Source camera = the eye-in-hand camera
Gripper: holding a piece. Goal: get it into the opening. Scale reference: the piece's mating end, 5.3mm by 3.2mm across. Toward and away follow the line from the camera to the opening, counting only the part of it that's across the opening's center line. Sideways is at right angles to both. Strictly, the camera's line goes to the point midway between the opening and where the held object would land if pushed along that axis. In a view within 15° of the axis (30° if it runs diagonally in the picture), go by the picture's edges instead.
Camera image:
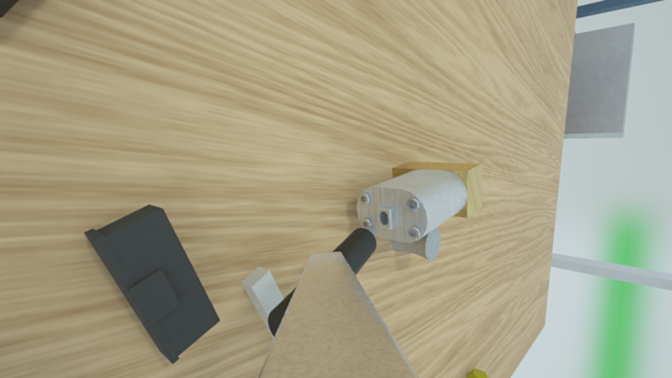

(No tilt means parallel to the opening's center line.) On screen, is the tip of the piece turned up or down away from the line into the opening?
up

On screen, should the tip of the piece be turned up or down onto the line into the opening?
down

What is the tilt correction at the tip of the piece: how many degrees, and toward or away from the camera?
11.6° toward the camera

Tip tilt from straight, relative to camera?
11.6° away from the camera.

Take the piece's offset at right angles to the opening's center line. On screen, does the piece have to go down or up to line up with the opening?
Up
